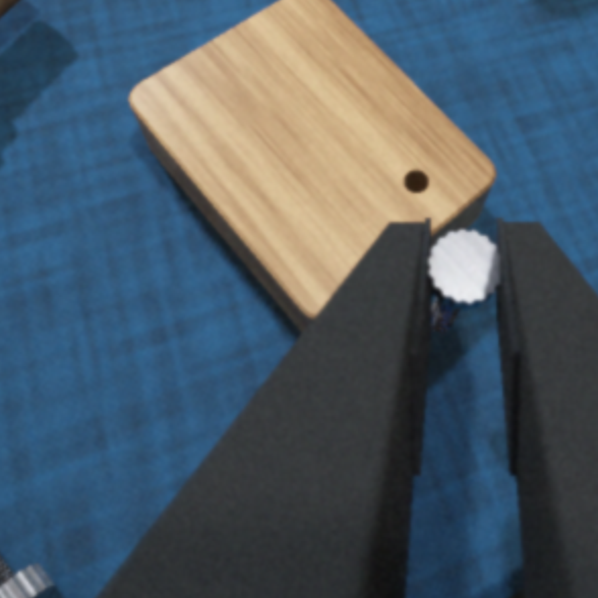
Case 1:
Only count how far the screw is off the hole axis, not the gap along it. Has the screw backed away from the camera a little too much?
No
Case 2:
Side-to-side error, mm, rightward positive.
10.4 mm
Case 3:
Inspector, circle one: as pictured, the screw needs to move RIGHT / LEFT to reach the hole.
Left
